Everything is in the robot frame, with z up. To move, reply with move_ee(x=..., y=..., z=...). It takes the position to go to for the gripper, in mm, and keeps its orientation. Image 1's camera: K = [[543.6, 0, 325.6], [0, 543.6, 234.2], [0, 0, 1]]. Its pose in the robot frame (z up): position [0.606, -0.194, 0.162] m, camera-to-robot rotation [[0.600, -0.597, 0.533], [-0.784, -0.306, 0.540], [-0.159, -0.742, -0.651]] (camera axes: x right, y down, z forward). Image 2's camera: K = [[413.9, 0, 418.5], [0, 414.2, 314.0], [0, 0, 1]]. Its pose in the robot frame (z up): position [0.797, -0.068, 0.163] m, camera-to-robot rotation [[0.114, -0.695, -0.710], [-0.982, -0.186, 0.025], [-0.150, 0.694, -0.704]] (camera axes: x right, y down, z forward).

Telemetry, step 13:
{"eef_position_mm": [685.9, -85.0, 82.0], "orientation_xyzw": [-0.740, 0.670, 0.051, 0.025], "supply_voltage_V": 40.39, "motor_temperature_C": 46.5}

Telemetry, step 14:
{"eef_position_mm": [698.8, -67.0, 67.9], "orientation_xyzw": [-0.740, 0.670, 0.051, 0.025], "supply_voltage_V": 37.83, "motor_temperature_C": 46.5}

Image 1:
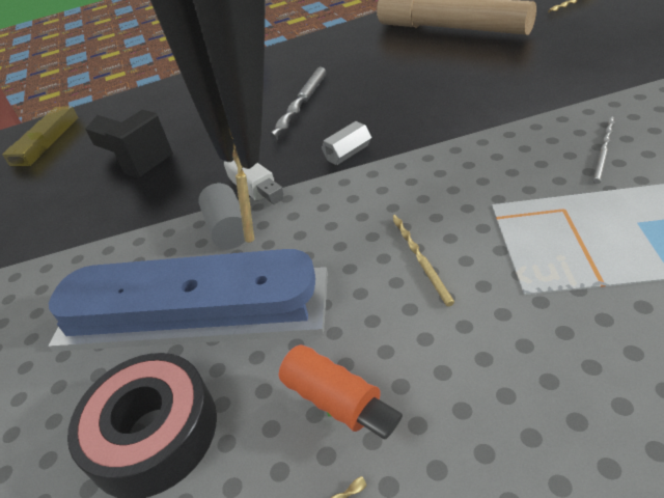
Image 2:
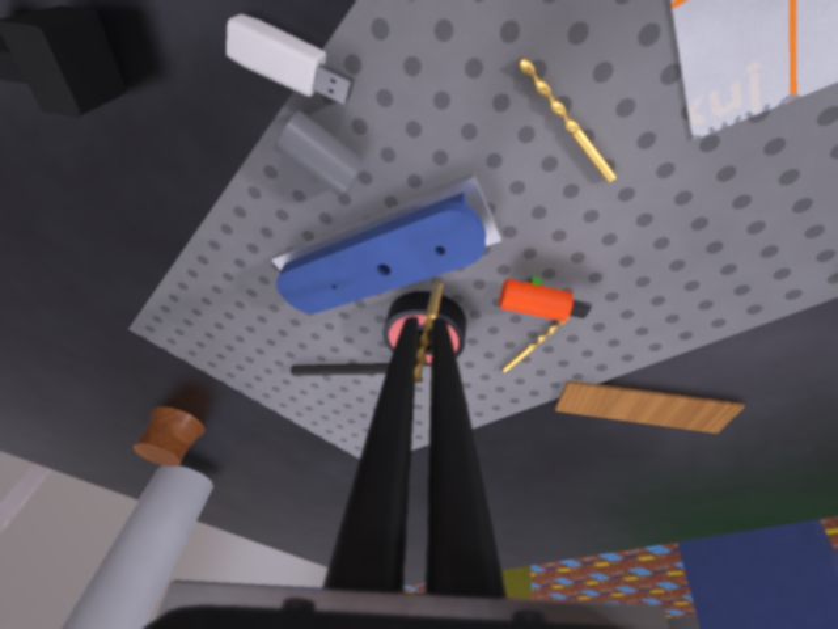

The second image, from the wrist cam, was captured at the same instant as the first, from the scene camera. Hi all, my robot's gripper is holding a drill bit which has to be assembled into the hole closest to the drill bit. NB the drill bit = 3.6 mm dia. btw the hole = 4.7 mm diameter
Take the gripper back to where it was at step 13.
move_ee(x=685.9, y=-85.0, z=82.0)
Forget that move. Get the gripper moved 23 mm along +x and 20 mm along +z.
move_ee(x=721.8, y=-67.0, z=87.9)
